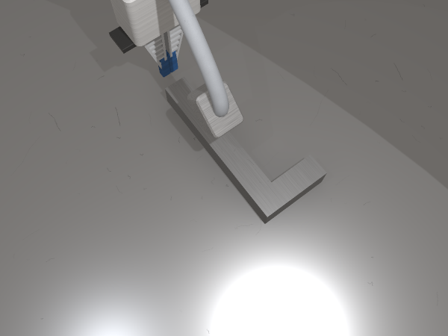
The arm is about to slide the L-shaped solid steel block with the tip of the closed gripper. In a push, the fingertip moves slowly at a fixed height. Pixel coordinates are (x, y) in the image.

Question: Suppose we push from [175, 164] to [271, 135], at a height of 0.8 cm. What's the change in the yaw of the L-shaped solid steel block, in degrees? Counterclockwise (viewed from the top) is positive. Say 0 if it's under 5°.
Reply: -41
